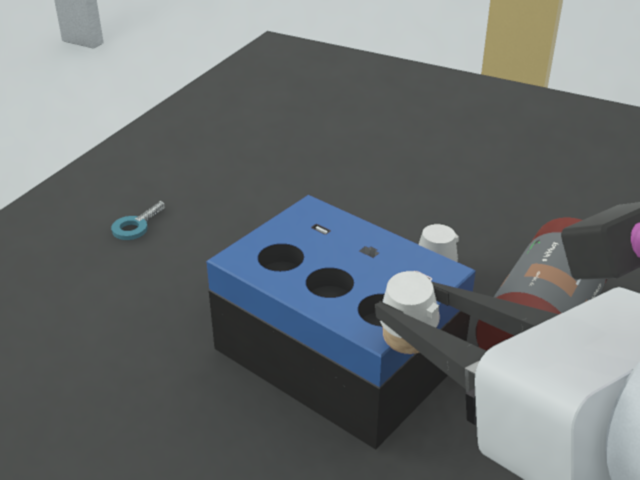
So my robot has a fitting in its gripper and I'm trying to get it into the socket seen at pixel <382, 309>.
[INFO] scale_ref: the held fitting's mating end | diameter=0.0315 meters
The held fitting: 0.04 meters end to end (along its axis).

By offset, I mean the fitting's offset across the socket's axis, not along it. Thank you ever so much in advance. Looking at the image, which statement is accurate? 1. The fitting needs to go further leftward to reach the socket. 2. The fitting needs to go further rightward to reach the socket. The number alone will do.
1

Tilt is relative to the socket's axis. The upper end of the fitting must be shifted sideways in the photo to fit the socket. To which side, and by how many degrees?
Right, 3°

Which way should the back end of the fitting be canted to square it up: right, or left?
It should be canted right.

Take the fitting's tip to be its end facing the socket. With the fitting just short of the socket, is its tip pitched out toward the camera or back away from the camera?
Back away from the camera

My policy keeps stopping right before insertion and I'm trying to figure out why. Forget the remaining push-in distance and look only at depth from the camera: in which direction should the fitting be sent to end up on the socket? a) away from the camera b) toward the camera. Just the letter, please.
a

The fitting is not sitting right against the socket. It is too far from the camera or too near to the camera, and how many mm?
Too near to the camera, by 27 mm.

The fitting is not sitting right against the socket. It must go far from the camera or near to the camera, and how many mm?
Far from the camera, by 27 mm.
